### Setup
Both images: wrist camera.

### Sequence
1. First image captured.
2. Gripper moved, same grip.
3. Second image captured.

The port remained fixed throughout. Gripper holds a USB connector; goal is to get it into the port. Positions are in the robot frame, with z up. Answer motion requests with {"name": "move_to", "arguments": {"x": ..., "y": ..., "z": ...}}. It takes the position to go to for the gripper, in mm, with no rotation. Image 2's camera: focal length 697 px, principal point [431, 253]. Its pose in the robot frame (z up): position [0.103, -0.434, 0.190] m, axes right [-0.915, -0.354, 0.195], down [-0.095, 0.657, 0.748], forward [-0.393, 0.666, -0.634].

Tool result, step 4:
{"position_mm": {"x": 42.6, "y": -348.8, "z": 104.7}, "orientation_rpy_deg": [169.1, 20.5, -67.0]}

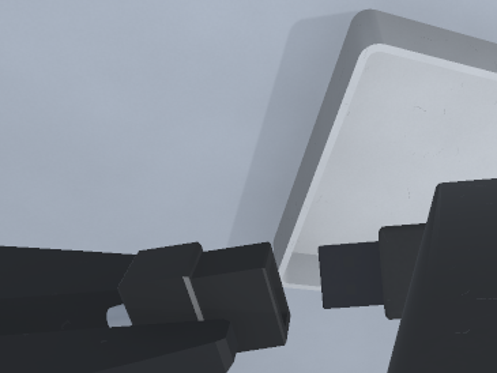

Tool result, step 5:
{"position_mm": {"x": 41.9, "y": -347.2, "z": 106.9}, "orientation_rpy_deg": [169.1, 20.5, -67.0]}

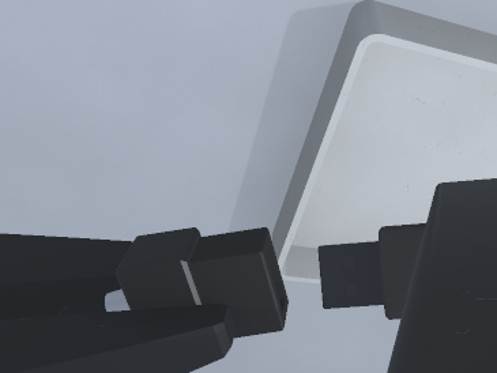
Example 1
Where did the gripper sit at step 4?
{"x": 42.6, "y": -348.8, "z": 104.7}
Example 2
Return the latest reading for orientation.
[169.1, 20.5, -67.0]
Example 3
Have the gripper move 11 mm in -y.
{"name": "move_to", "arguments": {"x": 41.9, "y": -358.2, "z": 106.9}}
